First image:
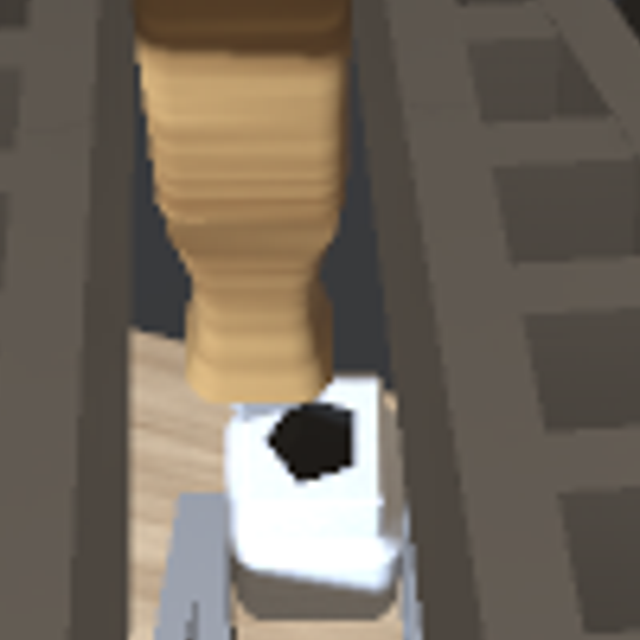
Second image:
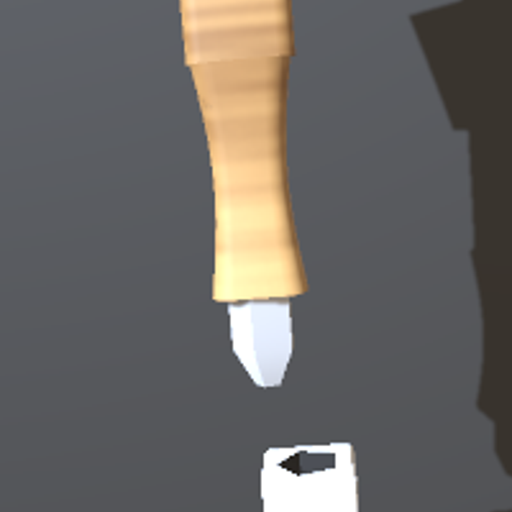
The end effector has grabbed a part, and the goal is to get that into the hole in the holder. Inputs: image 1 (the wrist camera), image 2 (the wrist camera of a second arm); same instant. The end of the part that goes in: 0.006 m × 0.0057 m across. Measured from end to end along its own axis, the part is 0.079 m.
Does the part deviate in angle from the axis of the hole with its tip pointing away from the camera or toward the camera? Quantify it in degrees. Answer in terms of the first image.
3° toward
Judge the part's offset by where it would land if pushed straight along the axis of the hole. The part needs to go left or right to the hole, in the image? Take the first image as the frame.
Right
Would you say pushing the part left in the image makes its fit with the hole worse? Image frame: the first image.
Yes
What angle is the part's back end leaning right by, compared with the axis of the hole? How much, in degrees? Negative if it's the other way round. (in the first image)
1
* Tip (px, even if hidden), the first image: (262, 396)
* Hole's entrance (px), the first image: (313, 438)
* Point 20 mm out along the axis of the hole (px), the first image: (310, 346)
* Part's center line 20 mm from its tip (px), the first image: (256, 274)
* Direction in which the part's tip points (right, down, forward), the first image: [0.04, 0.46, 0.89]
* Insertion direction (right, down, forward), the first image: [0.05, 0.41, 0.91]
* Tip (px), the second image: (269, 383)
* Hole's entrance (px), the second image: (308, 462)
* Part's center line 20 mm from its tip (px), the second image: (251, 179)
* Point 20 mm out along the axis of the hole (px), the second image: (291, 267)
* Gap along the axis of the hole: 9 mm
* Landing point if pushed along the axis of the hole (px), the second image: (277, 463)
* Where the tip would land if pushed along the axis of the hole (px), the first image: (266, 433)
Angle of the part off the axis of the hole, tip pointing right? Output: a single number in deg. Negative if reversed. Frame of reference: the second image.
-1
